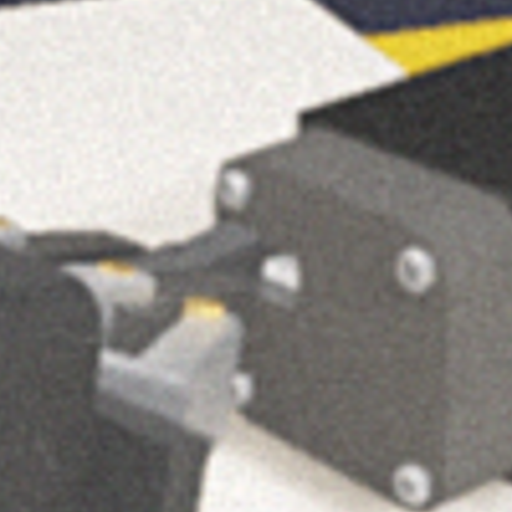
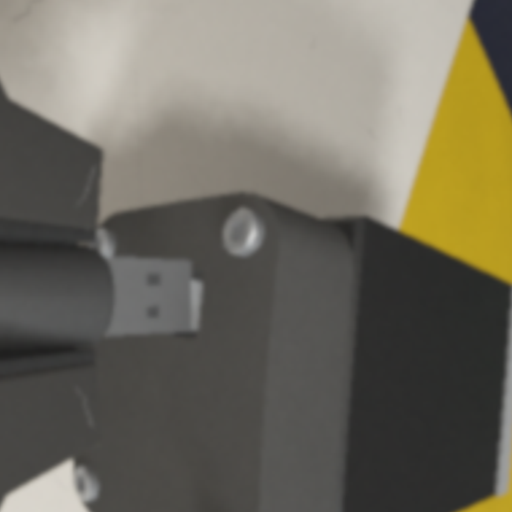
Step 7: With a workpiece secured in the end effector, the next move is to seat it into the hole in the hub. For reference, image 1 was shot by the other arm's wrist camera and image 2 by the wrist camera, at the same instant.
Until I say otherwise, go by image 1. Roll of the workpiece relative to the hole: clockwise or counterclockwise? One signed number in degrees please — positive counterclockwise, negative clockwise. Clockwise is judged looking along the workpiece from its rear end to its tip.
0

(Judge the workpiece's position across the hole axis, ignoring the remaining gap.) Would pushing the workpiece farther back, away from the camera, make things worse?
No
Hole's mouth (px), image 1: (277, 277)
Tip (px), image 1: (244, 250)
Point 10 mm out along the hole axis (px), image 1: (224, 297)
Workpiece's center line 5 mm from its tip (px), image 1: (220, 263)
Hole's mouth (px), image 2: (180, 304)
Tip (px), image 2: (174, 296)
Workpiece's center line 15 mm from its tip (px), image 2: (63, 296)
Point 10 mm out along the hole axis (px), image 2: (119, 294)
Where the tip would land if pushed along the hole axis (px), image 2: (210, 301)
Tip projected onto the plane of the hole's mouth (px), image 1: (276, 239)

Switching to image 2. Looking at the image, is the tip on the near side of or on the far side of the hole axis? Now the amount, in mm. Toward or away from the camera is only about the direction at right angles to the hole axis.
6 mm to the near side

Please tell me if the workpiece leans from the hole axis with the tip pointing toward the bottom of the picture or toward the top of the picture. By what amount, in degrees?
7° up

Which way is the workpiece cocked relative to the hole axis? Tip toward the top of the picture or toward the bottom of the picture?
Up
